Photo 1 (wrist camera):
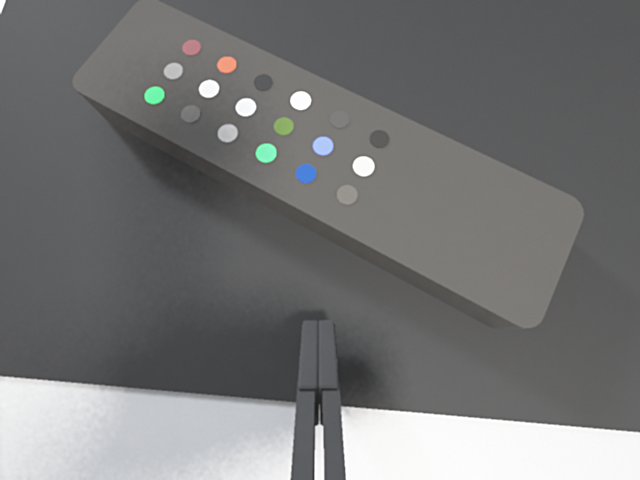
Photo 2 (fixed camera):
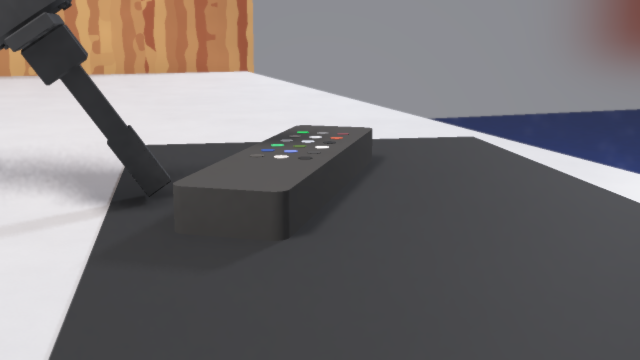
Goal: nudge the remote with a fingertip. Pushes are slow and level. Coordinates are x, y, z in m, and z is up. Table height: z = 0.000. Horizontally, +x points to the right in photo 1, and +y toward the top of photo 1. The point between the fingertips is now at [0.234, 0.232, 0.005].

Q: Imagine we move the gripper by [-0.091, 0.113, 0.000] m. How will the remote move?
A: It slides, and turns clockwise by about 10° (seen from above).

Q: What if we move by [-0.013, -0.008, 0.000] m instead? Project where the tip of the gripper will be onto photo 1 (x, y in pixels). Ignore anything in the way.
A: [280, 361]

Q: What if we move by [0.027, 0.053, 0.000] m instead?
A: [390, 192]
